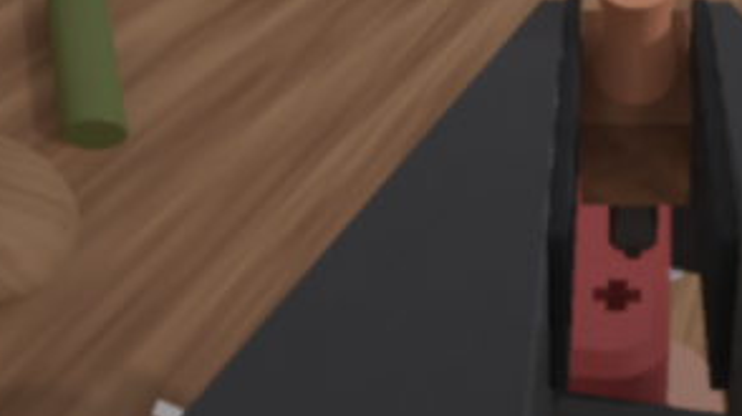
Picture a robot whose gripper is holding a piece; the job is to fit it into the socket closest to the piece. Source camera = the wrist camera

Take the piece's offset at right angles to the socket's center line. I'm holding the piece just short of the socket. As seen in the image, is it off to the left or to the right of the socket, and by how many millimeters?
To the right, 1.7 mm
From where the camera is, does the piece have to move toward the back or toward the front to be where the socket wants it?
back
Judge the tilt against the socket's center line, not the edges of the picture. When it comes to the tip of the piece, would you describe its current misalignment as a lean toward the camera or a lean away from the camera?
Away
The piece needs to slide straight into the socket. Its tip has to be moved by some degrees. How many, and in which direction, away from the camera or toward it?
13 degrees, toward the camera.
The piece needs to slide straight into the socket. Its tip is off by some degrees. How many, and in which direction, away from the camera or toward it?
13 degrees, away from the camera.
